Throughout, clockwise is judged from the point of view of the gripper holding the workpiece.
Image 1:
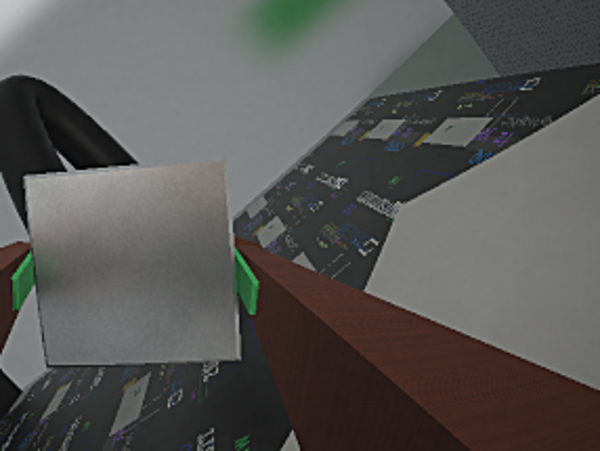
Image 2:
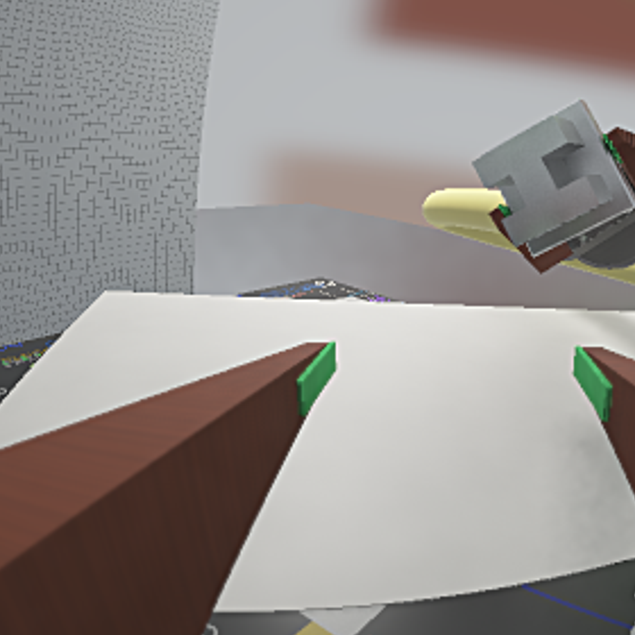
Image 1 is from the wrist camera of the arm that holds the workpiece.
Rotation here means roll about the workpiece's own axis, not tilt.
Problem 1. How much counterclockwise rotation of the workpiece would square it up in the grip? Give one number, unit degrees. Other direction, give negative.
-6

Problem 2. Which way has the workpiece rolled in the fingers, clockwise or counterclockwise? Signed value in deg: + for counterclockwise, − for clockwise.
6
